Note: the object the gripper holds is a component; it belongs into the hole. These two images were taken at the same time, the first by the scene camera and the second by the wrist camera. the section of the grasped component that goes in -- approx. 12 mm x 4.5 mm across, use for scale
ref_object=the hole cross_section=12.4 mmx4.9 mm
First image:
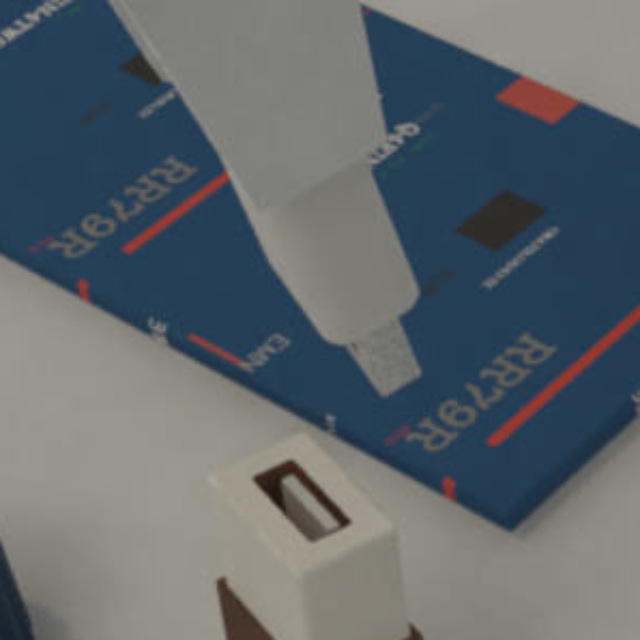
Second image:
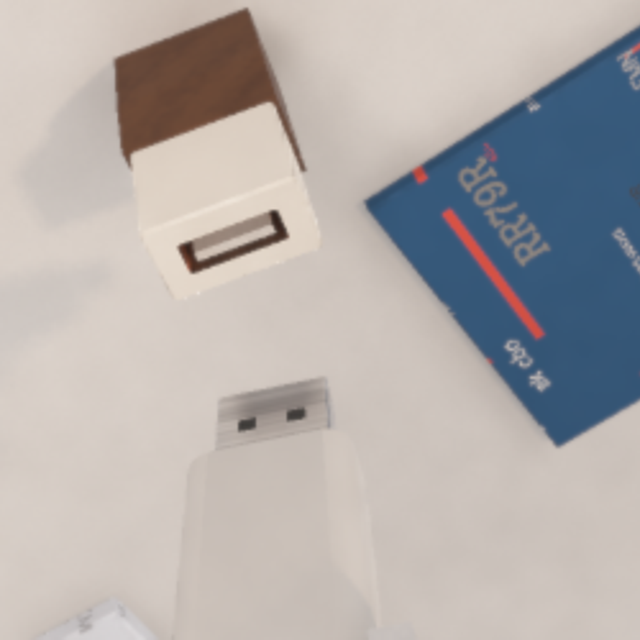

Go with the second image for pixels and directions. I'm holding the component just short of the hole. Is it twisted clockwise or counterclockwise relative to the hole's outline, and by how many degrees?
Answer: Clockwise, 5 degrees.
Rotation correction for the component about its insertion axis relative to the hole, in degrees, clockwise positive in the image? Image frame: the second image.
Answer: -5
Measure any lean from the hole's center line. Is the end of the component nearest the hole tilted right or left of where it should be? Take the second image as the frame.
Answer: right
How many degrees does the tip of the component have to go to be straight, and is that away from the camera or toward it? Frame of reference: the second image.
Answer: 13°, toward the camera
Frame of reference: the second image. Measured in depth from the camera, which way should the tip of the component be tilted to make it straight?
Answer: Toward the camera
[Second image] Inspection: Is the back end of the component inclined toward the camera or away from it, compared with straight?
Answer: The back end is inclined 13° toward the camera.
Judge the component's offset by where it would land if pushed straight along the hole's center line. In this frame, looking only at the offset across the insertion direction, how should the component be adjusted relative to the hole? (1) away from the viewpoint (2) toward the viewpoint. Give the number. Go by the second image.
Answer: 2
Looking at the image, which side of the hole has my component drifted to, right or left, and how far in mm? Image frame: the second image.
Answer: Right, 1 mm
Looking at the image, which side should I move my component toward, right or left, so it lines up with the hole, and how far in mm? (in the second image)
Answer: Left, 1 mm
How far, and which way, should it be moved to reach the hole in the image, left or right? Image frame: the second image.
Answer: 1 mm left
